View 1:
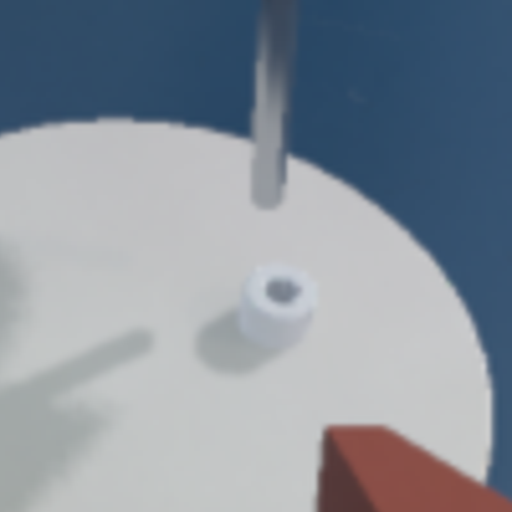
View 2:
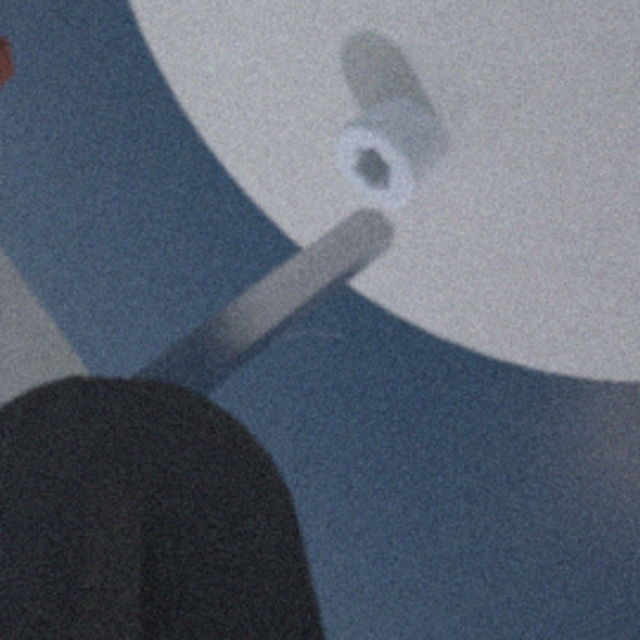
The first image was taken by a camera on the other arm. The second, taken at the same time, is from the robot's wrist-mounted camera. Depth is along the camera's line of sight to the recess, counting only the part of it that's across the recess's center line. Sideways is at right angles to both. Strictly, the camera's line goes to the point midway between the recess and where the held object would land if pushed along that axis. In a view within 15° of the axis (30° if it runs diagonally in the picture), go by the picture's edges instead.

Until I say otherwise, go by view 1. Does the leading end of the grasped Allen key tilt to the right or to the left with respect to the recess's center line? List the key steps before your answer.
Leading end at (266, 201)
20 mm back along its center line: (276, 62)
If it were straight, that would be at (293, 71)
The difference has a component of 19.5 px to the left
At about 8.89 px/mm, that's 19.5 / 8.89 = 2.2 mm
Its rear end leans asin(2.2 / 20) = 6° that way, so its leading end points to the right
=> right
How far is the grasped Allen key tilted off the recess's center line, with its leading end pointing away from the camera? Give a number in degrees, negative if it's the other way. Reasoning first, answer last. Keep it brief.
Leading end at (266, 201)
20 mm back along its center line: (276, 62)
If it were straight, that would be at (293, 71)
The difference has a component of 6.4 px further from the camera
At about 5.56 px/mm, that's 6.4 / 5.56 = 1.2 mm
Its rear end leans asin(1.2 / 20) = 3° that way, so its leading end points nearer to the camera
=> -3
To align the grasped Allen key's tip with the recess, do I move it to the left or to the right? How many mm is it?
4.1 mm right
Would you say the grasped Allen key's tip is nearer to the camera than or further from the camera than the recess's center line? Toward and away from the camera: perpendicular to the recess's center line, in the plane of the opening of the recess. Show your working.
View 1: leading end at (266, 201), recess at (281, 289)
View 2: leading end at (377, 226), recess at (370, 167)
Let g be the gap along the axis, d the offset away from view 1's camera, and s the offset to the right in view 1
s ≈ -4.1 mm
In view 1 it looks 10.3 mm out along the axis: 0.69 g + 0.73 d + 0.01 s = 10.3
In view 2 it looks 2.6 mm out along the axis: 0.79 g - 0.23 d + 0.56 s = 2.6
Solving: g = 8.1 mm, d = 6.5 mm
=> further
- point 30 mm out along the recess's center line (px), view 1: (325, 101)
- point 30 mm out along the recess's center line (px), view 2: (132, 329)
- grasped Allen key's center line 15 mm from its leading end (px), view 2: (264, 312)
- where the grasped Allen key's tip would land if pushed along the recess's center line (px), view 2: (436, 183)
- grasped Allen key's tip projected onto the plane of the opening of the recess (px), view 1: (257, 246)
